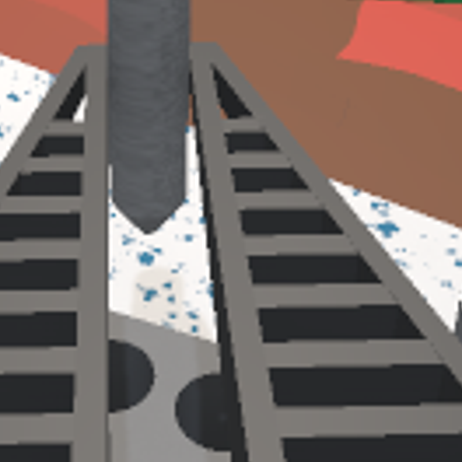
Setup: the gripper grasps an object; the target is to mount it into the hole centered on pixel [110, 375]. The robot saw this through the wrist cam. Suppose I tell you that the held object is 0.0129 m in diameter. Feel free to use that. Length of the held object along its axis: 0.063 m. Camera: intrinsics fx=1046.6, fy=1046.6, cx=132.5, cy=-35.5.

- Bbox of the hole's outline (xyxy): [66, 340, 154, 412]
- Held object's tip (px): (148, 228)
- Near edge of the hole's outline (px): (110, 412)
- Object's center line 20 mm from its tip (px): (148, 134)
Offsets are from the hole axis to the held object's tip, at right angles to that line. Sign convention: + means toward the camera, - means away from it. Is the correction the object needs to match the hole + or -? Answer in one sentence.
The correction is +.
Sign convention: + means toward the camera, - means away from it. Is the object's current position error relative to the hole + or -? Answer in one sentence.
The error is -.
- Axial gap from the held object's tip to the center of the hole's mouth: 26.4 mm
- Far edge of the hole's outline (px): (110, 340)
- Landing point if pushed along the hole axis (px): (148, 338)
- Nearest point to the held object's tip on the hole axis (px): (107, 263)
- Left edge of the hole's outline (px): (66, 376)
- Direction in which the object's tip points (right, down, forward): [0.01, 0.89, 0.46]
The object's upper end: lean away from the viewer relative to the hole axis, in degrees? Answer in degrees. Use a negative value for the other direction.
1
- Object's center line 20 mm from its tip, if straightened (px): (147, 134)
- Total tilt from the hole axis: 1°
